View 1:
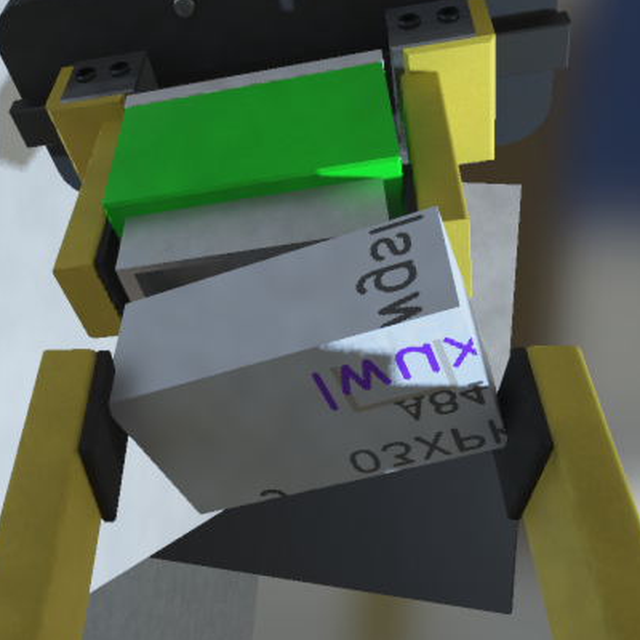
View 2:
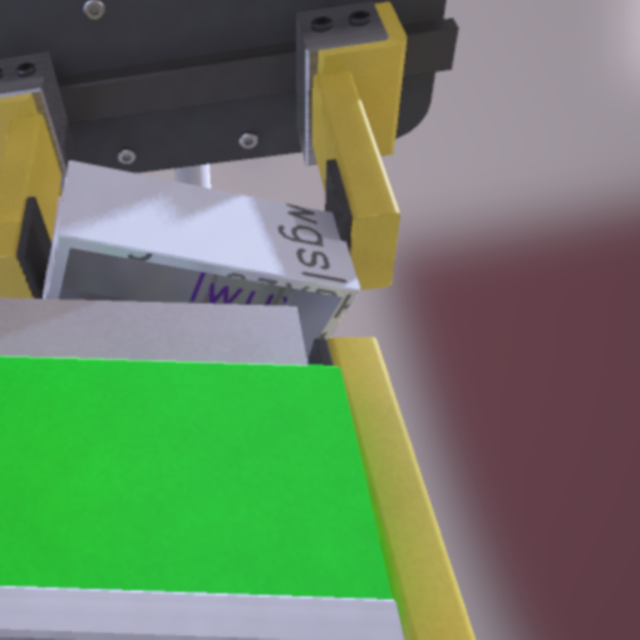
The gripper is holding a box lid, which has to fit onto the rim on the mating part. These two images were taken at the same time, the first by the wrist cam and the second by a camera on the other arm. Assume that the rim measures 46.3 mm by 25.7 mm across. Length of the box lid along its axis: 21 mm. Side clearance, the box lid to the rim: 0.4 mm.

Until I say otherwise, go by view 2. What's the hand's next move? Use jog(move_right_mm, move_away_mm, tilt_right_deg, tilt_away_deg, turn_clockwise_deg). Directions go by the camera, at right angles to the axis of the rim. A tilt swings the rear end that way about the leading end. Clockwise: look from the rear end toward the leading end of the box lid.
jog(-7.6, -2.9, 0, -3, 12)
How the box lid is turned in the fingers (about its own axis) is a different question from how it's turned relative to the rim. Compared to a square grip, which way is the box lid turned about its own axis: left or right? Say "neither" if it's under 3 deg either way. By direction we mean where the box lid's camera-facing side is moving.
right
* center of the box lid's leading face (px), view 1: (308, 322)
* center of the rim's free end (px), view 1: (265, 302)
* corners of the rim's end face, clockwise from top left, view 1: (115, 269), (390, 228), (403, 332), (161, 364)
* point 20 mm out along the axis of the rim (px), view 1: (264, 394)
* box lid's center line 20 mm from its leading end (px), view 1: (310, 419)
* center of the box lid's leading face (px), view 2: (187, 326)
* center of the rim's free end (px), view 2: (144, 353)
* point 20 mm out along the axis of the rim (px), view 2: (145, 269)
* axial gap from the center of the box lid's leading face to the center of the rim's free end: 8.2 mm
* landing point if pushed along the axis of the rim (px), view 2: (189, 363)
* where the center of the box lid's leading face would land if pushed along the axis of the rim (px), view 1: (306, 287)
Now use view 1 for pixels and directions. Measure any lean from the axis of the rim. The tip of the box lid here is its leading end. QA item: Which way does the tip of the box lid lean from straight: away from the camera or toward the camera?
The tip leans 3° away from the camera.
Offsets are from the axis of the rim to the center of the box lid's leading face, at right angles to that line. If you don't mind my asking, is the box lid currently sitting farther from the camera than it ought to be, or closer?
closer
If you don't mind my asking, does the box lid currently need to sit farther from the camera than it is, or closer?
farther
